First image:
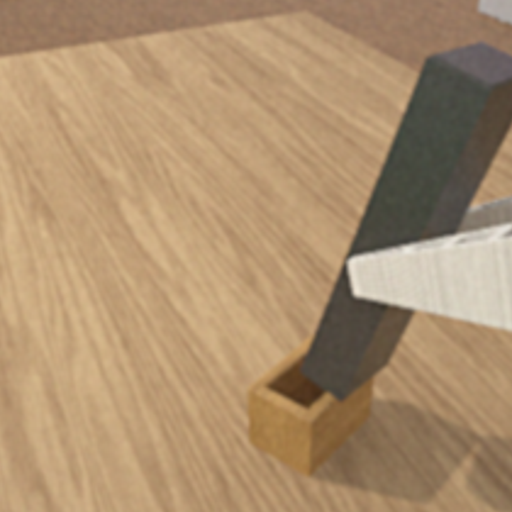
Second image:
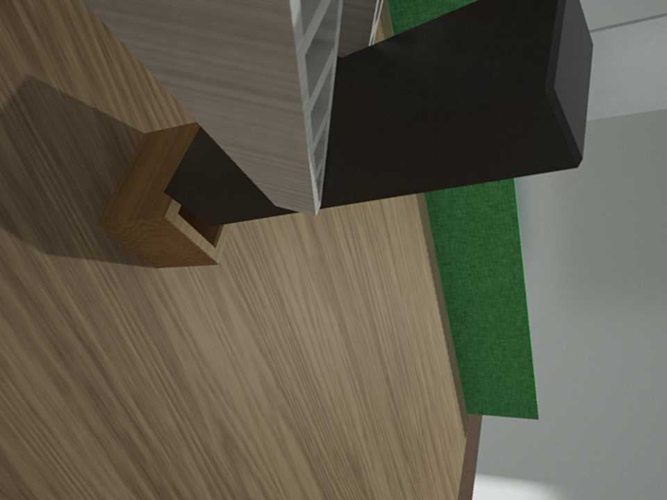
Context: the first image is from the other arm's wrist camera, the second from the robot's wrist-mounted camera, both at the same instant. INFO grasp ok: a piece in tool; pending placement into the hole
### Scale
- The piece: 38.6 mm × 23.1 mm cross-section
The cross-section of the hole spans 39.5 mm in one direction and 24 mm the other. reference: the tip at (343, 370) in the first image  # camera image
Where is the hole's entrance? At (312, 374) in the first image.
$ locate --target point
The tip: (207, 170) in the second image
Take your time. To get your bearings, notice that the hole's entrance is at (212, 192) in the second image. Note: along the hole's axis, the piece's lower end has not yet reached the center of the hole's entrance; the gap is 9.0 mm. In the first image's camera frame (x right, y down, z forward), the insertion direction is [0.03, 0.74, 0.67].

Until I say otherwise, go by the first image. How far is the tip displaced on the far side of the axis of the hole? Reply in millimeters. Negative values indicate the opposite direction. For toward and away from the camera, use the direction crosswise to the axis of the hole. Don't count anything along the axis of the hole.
-6.4
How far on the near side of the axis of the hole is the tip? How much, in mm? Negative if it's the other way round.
6.4
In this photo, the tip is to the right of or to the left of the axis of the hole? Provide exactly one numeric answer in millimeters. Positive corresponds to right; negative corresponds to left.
13.8
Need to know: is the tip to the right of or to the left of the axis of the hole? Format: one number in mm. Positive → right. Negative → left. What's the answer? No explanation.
13.8
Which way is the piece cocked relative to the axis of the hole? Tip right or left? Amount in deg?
Left, 16°
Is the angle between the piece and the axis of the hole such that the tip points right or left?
Left
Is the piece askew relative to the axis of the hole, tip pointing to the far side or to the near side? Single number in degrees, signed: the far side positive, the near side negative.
1
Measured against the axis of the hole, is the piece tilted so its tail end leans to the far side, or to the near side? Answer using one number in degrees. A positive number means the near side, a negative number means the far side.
1
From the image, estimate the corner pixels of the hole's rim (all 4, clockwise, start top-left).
(265, 386), (316, 343), (358, 362), (308, 408)
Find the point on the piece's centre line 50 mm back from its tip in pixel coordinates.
(385, 280)
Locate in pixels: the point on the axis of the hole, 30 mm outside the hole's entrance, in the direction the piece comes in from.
(314, 321)
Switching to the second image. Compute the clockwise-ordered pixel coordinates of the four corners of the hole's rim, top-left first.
(210, 139), (240, 175), (214, 245), (179, 213)
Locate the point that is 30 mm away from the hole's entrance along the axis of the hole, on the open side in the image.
(271, 184)
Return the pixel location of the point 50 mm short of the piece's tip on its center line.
(294, 145)
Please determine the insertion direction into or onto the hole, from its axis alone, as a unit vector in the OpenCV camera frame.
[-0.91, 0.06, 0.42]
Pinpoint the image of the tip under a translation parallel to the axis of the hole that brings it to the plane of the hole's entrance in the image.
(189, 173)
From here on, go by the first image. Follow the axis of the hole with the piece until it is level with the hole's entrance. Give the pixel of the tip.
(342, 385)
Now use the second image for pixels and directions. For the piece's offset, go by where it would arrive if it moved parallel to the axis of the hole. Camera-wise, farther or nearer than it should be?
Nearer
